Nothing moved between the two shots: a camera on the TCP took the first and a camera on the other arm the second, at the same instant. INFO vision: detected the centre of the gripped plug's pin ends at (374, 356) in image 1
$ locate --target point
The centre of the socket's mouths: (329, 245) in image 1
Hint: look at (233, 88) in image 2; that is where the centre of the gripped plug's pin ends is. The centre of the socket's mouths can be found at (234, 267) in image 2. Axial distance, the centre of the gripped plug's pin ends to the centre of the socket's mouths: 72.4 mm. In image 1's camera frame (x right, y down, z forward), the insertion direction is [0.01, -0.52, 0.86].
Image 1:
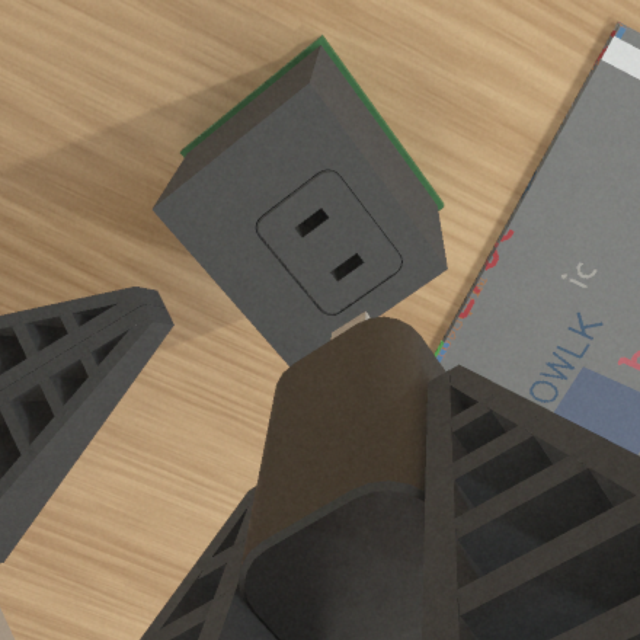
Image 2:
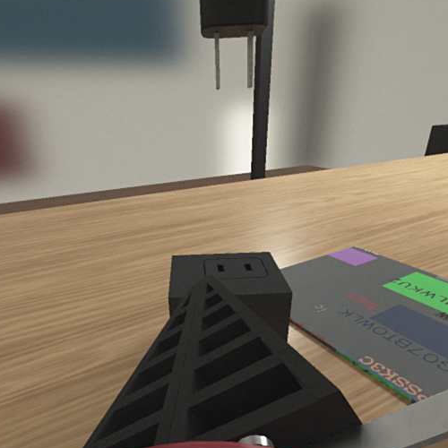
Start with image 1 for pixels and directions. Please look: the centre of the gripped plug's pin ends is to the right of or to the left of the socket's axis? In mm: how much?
Right, 9.6 mm

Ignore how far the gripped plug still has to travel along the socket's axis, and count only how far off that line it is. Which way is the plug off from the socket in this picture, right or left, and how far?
Right, 9.6 mm

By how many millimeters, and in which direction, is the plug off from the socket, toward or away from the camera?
8.4 mm toward the camera

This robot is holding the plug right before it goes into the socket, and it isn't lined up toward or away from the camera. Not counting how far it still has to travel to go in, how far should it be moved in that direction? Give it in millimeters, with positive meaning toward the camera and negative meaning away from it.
-8.4 mm

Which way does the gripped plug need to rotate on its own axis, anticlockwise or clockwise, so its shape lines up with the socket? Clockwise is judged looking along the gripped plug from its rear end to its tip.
Anticlockwise

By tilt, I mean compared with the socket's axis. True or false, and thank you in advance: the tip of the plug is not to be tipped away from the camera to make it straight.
True

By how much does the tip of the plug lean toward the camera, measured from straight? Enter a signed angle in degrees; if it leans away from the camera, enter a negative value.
-2°
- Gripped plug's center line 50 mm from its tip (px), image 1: (376, 537)
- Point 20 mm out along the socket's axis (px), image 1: (325, 278)
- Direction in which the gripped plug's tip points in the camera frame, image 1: [0.00, -0.49, 0.87]
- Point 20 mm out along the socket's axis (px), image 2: (235, 225)
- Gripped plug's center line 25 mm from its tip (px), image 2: (233, 10)
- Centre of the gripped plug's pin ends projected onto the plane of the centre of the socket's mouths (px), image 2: (231, 257)
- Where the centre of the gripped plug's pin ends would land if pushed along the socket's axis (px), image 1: (376, 212)

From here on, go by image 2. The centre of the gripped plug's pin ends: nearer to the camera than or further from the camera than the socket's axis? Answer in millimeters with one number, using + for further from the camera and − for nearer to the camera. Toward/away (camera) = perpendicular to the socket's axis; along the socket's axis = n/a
12.6
